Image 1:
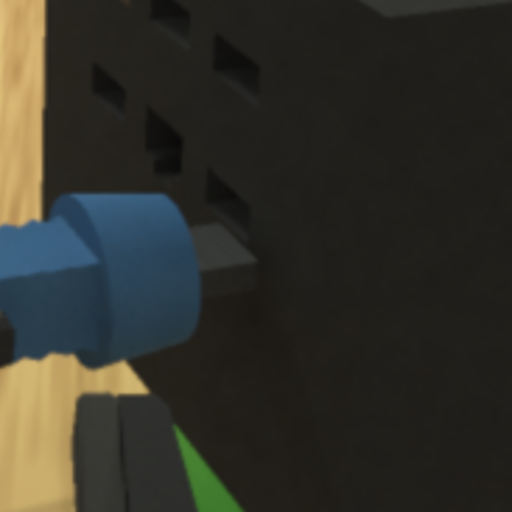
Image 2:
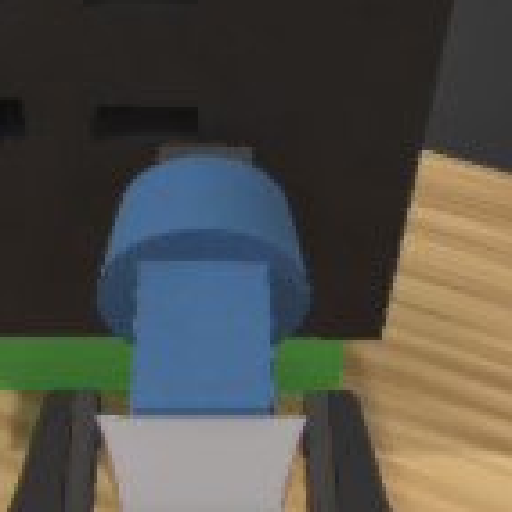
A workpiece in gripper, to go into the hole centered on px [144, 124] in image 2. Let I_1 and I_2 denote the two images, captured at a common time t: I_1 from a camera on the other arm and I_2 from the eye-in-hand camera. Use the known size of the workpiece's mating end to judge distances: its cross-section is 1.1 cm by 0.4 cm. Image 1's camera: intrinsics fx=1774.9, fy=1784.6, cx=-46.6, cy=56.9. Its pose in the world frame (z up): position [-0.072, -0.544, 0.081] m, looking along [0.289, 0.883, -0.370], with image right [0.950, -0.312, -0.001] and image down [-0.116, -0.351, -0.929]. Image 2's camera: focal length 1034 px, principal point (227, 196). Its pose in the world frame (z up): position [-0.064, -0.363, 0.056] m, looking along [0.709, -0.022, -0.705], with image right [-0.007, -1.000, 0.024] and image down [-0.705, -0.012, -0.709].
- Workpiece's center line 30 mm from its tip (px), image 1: (18, 291)
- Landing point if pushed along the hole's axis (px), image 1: (250, 253)

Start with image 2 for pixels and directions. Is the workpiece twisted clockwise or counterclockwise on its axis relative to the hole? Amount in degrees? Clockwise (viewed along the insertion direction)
0.0°
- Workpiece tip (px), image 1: (238, 255)
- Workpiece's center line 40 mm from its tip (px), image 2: (201, 451)

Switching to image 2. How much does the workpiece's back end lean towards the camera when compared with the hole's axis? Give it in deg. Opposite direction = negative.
0.0

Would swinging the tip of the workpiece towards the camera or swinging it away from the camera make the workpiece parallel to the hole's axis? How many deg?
0.0°
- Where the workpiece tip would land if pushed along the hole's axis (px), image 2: (205, 147)
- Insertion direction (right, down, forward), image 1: [0.95, -0.12, 0.29]
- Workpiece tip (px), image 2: (205, 157)

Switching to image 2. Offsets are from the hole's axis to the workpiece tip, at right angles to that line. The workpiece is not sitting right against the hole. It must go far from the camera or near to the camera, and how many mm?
Near to the camera, by 3 mm.

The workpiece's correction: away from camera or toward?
Toward the camera.
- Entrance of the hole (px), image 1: (227, 204)
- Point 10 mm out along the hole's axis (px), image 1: (157, 215)
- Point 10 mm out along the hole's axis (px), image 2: (139, 183)
